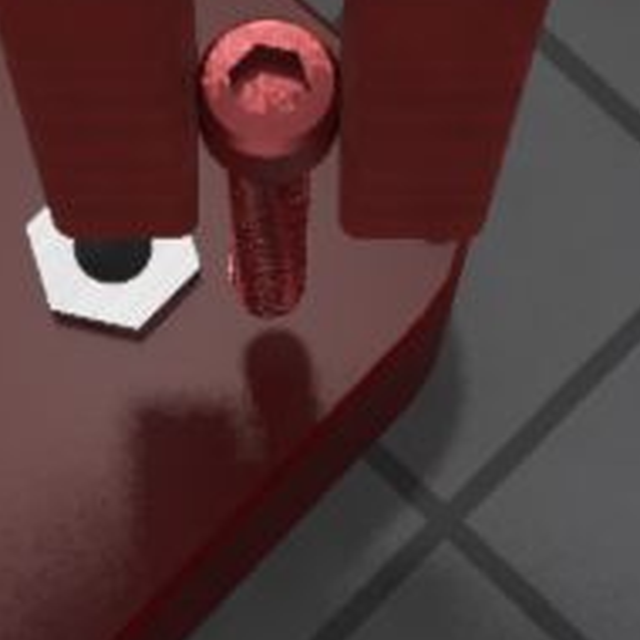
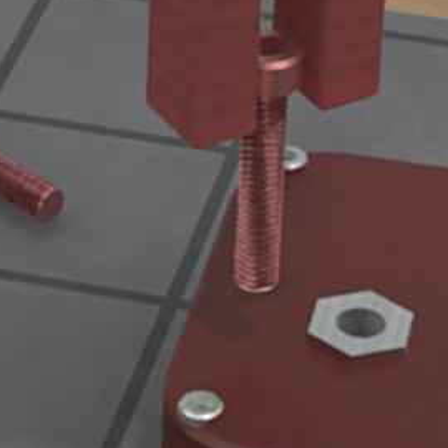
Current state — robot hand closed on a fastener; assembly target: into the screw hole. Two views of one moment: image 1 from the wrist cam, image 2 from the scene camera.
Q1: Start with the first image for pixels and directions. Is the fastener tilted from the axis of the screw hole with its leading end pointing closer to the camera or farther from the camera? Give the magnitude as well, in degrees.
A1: 0 deg
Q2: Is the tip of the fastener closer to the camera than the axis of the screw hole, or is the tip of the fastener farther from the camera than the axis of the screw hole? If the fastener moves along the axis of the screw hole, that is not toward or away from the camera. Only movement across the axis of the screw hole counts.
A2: closer
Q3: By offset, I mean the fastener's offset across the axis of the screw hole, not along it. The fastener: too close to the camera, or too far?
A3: Too close
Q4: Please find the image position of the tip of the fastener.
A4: (268, 285)
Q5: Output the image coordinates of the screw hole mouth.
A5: (113, 246)
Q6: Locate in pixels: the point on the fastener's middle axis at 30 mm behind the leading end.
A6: (268, 88)
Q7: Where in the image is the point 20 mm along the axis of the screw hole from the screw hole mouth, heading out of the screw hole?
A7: (87, 128)
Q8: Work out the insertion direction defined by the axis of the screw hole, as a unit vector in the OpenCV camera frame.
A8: [0.00, 0.14, 0.99]
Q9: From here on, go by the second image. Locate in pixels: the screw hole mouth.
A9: (360, 322)
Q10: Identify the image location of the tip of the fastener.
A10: (255, 280)
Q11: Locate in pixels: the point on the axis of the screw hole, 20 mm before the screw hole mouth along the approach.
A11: (371, 175)
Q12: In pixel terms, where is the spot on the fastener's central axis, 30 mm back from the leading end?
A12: (267, 52)
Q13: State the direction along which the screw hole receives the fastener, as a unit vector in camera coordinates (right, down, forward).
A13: [-0.03, 0.86, 0.51]
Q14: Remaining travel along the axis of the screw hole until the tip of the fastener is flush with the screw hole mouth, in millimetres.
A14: 6.4 mm
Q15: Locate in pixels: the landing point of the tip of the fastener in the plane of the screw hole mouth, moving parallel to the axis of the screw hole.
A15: (253, 326)
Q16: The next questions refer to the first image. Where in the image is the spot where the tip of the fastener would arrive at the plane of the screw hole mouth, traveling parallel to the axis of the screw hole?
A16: (268, 316)
